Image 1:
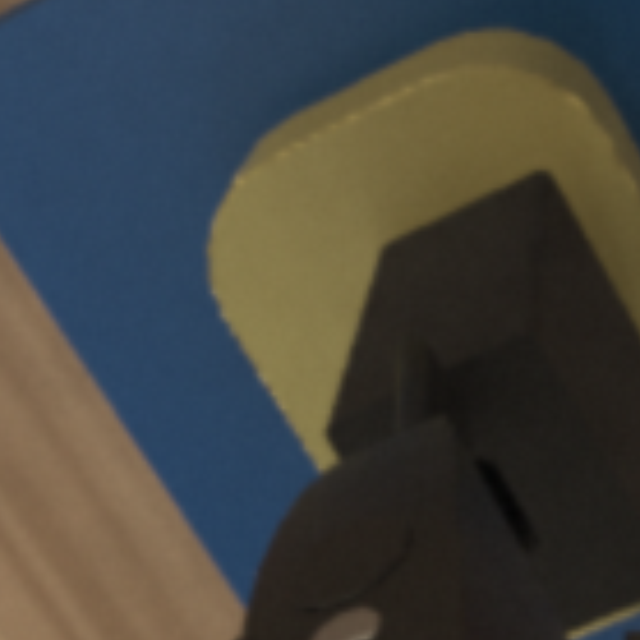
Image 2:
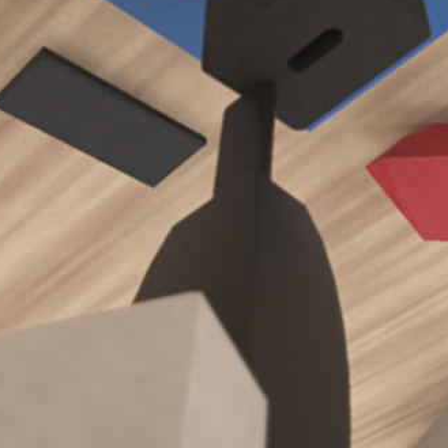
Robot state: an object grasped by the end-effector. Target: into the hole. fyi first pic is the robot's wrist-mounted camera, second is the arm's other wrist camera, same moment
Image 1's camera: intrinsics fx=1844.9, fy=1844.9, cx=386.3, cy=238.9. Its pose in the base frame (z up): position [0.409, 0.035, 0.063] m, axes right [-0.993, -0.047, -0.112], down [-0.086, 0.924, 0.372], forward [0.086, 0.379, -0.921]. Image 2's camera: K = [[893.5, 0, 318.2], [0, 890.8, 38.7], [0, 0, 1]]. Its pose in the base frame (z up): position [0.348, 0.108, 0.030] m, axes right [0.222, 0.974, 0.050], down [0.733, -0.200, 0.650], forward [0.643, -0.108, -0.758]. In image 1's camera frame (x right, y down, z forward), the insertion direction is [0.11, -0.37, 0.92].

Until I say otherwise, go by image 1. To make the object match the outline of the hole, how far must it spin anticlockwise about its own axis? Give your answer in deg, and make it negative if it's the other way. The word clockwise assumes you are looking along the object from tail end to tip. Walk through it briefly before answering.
Across its tip, its midline runs from (416, 392) to (449, 377)
Matched to the hole, that would run from (417, 393) to (448, 377)
So it's rolled about 2° clockwise
Final answer: 2

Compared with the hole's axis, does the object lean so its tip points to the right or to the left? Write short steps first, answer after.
Tip at (433, 385)
20 mm back along its center line: (436, 544)
If it were straight, that would be at (399, 551)
The difference has a component of 35.4 px to the right
At about 18.73 px/mm, that's 35.4 / 18.73 = 1.9 mm
Its tail end leans asin(1.9 / 20) = 5° that way, so its tip points to the left
Final answer: left

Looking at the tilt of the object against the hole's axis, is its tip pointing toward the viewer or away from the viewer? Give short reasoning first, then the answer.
If it were straight, the object would be seen about 27° from end-on
It's seen about 25° from end-on
Its tail end leans 27 - 25 = 2° toward the viewer, so its tip points away from the viewer
Final answer: away

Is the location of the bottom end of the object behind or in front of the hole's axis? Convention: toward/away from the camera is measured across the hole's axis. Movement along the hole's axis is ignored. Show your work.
Image 1: tip at (433, 385), hole at (500, 508)
Image 2: tip at (250, 99), hole at (315, 50)
Let g be the gap along the axis, d the offset away from image 1's camera, and s the offset to the right in image 1
s ≈ -5.5 mm
In image 1 it looks -7.2 mm out along the axis: 0.5 g + 0.86 d + 0.04 s = -7.2
In image 2 it looks 4.9 mm out along the axis: 0.66 g - 0.08 d - 0.75 s = 4.9
Solving: g = 0.2 mm, d = -8.2 mm
Final answer: in front
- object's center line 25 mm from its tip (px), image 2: (232, 277)
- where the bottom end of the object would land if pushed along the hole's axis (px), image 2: (250, 97)
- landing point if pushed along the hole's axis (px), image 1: (433, 383)

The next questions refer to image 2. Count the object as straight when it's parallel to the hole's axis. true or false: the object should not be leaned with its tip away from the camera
true

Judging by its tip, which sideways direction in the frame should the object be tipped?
Left

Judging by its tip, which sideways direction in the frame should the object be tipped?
Left

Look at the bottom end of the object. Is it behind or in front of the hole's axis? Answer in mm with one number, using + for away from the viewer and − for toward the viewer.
6.7

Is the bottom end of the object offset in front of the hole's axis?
no
